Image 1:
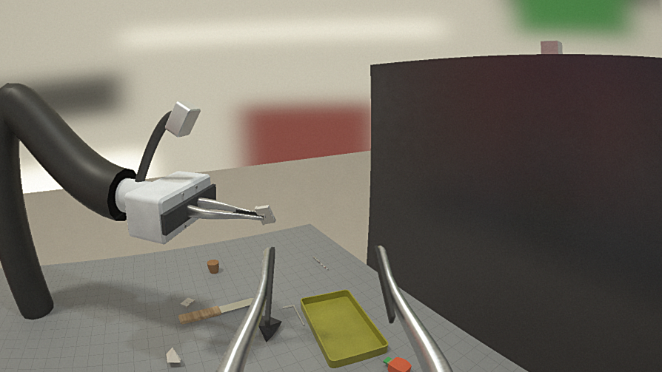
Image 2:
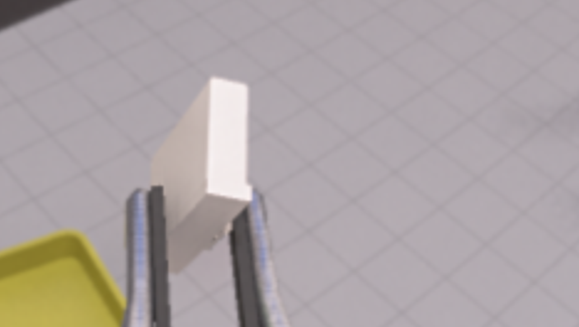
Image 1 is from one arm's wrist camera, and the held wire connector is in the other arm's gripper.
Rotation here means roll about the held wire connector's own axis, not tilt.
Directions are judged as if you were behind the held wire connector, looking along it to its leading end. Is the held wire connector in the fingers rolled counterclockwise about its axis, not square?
no
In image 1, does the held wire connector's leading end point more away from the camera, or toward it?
toward
